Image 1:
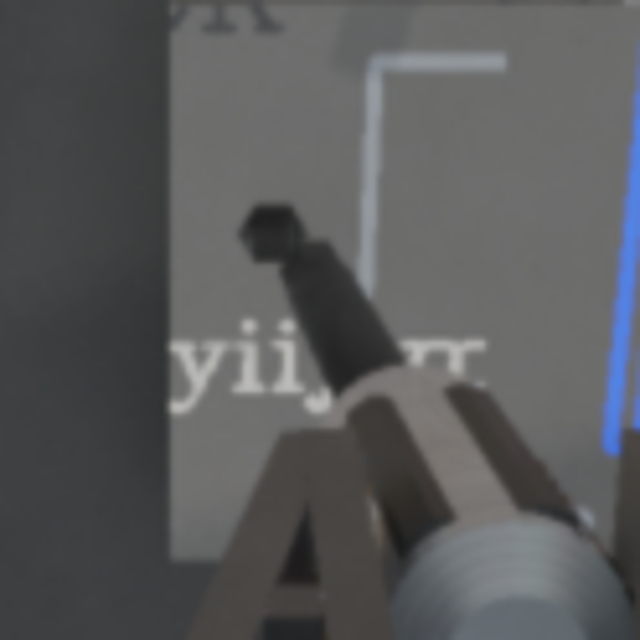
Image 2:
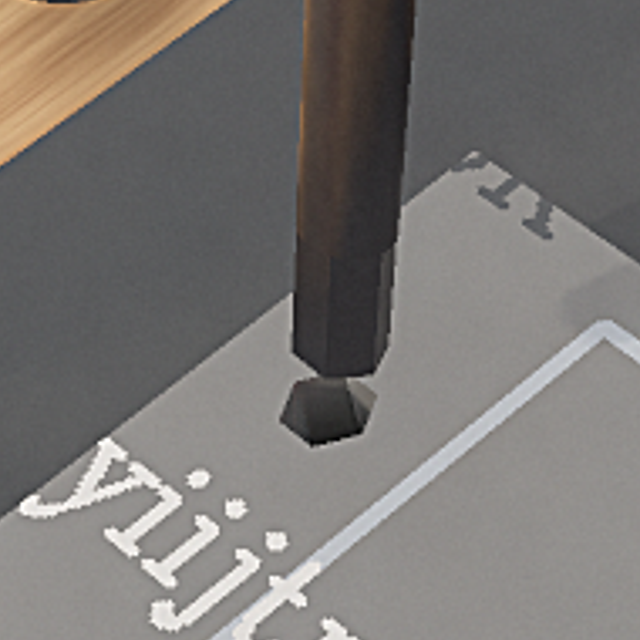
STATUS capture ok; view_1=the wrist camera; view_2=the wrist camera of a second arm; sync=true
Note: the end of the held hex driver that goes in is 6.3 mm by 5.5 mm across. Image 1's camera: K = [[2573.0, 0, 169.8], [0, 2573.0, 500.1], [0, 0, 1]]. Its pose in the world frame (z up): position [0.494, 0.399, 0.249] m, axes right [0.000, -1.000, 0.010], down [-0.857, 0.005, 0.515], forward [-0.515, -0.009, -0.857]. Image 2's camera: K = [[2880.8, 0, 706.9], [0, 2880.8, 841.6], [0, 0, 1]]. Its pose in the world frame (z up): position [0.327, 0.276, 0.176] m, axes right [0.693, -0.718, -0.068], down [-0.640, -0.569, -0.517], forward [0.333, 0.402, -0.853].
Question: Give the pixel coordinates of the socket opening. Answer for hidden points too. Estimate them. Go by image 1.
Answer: [272, 233]
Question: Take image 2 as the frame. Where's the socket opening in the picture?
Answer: [328, 408]
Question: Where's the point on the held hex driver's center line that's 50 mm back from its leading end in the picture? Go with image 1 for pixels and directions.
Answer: [378, 398]
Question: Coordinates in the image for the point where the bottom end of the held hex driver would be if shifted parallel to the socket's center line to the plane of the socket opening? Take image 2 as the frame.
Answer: [361, 432]
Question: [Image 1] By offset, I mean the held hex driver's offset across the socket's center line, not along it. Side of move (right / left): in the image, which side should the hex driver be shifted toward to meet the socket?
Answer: Left
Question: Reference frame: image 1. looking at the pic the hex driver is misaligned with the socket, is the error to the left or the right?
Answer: to the right
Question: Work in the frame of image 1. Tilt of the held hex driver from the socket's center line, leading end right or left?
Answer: Left
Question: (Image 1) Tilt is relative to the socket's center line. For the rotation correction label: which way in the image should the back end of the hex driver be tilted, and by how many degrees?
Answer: Left, 3.9°
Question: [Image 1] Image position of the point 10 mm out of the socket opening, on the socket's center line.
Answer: [277, 280]
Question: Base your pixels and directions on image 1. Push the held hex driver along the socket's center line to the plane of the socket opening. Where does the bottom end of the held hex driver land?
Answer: [306, 233]
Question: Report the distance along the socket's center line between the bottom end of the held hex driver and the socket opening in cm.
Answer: 0.79 cm
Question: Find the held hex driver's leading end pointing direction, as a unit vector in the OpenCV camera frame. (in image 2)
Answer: [-0.14, 0.65, 0.75]
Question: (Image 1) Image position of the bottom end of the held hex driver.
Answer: [311, 270]
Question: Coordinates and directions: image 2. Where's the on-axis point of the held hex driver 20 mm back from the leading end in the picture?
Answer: [355, 89]
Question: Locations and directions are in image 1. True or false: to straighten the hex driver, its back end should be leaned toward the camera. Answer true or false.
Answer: false
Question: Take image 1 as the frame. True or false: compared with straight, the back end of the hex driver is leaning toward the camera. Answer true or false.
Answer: true
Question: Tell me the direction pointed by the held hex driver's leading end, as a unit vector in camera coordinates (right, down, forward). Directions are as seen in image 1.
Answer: [-0.04, -0.27, 0.96]
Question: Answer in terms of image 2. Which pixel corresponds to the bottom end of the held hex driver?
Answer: [340, 353]
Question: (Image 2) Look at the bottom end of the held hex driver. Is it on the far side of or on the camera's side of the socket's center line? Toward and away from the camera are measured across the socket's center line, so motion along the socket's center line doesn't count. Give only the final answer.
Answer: Camera's side
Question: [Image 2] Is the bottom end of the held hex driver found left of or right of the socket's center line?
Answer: Right
